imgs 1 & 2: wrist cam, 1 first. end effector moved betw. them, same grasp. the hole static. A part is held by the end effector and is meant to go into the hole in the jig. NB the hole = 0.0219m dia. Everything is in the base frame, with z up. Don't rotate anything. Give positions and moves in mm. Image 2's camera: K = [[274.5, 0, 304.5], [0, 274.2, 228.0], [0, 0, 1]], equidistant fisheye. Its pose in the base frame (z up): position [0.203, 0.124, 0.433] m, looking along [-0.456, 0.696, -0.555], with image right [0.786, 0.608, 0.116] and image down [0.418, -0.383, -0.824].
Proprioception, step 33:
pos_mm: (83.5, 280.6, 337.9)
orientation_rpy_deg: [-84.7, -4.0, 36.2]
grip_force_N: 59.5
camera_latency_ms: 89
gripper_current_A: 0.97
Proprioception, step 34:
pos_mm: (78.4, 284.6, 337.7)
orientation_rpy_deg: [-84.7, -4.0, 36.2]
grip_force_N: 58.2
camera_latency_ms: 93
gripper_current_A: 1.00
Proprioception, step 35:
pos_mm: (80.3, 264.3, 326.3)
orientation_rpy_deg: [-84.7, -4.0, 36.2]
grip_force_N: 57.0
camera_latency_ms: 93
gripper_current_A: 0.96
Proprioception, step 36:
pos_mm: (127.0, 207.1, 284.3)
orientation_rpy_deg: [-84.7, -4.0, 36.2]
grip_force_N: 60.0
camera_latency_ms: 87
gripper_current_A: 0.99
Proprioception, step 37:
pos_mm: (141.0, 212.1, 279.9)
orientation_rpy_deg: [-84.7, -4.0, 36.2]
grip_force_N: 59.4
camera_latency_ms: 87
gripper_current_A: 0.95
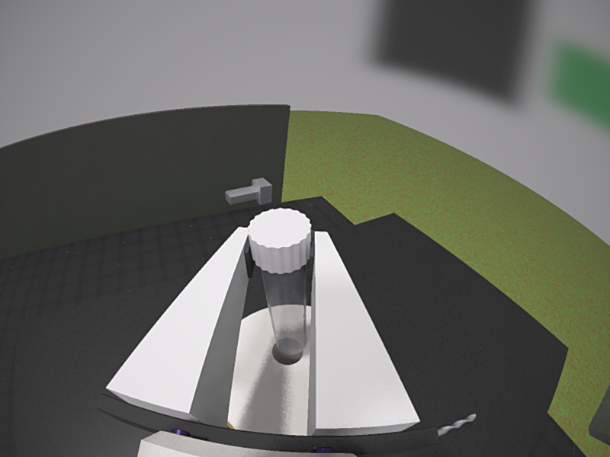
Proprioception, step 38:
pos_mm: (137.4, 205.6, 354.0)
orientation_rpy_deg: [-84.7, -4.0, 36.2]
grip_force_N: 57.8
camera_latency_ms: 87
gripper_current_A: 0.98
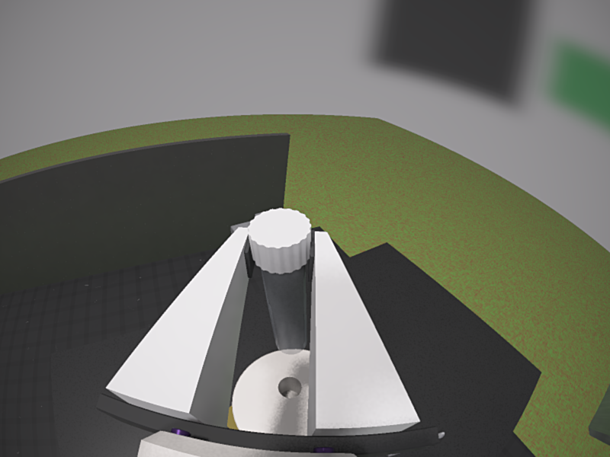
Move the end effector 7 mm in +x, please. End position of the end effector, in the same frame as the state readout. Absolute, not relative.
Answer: (144.4, 205.6, 354.0)
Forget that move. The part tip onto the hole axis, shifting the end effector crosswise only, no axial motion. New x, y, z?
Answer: (141.8, 199.6, 353.4)
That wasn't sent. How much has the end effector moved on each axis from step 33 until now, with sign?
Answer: (53.9, -75.0, 16.1)
